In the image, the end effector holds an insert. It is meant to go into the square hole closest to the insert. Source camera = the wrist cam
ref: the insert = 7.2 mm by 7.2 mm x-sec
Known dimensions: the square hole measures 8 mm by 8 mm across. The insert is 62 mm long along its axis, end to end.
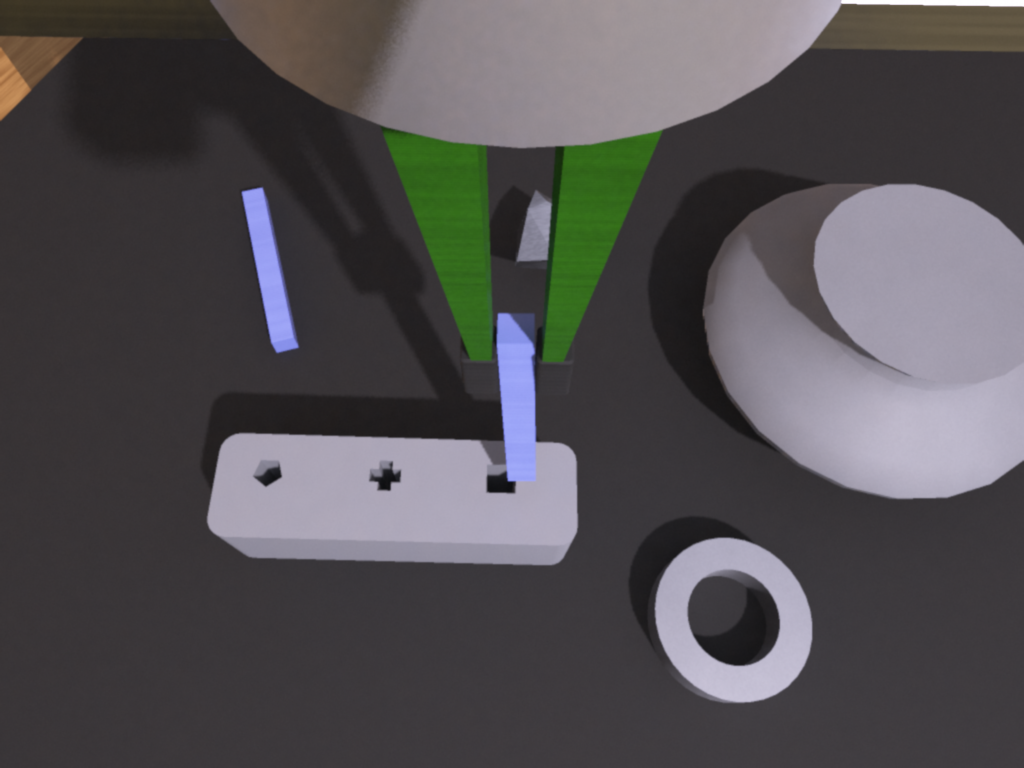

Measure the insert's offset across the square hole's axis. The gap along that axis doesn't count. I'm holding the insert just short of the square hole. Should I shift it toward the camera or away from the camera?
I should shift it toward the camera.

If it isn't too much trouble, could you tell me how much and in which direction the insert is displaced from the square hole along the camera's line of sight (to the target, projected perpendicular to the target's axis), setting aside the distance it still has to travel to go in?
1 mm away from the camera

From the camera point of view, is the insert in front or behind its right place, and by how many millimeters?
Behind, 1 mm

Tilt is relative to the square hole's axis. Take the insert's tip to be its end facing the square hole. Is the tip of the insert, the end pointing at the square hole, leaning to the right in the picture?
Yes

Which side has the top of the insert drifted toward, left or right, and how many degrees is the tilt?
Left, 5°

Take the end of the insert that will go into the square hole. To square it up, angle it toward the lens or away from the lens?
Away from the lens

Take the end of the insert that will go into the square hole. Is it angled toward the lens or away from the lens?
Toward the lens

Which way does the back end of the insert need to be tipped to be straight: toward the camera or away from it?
The back end needs to be tipped toward the camera.

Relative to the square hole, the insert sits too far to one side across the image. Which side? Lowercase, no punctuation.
right

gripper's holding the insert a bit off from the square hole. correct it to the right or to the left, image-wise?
to the left
